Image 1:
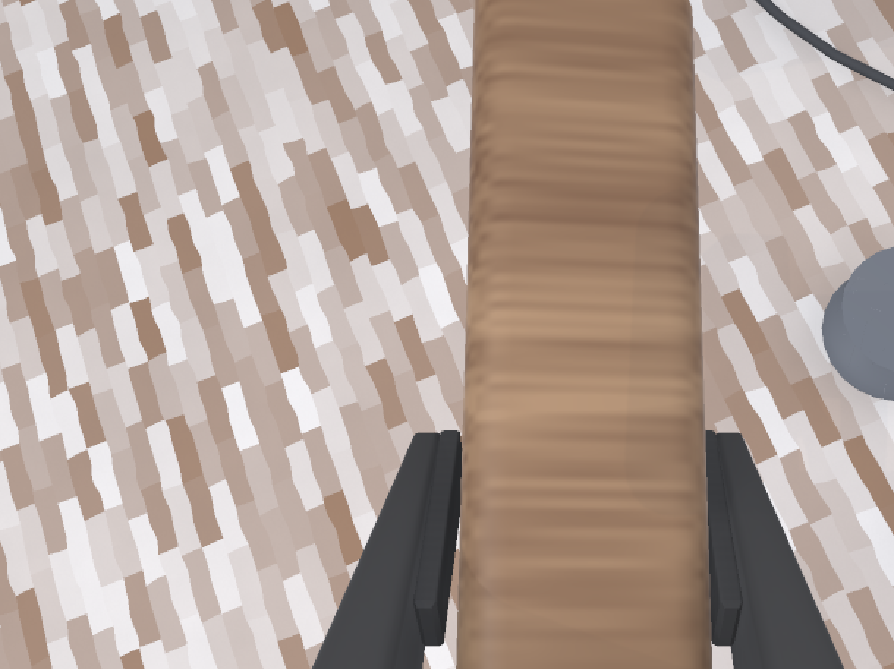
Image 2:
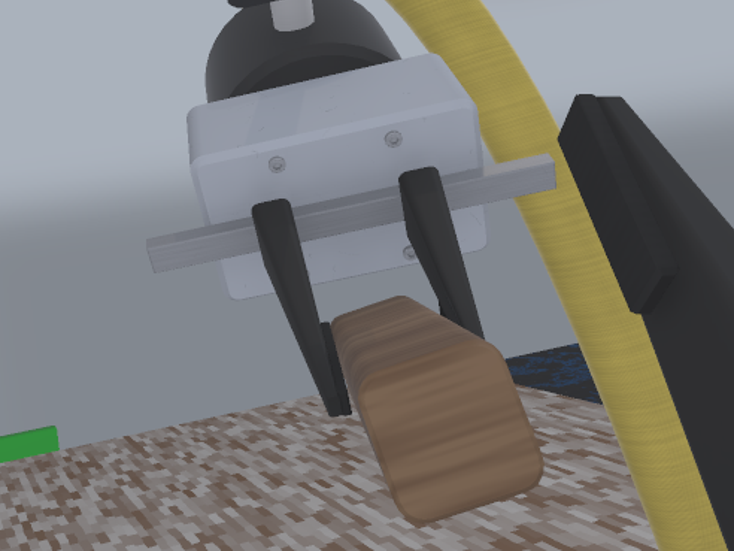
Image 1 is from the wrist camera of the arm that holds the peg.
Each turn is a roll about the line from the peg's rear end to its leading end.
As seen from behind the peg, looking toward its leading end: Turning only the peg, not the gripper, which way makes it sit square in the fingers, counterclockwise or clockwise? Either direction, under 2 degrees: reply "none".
counterclockwise
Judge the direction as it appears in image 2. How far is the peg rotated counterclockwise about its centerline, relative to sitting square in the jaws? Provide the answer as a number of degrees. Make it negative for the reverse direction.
7
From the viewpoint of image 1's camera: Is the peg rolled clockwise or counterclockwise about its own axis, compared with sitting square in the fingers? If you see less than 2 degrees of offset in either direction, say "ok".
clockwise
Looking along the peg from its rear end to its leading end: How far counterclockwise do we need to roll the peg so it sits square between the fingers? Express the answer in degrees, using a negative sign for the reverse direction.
7
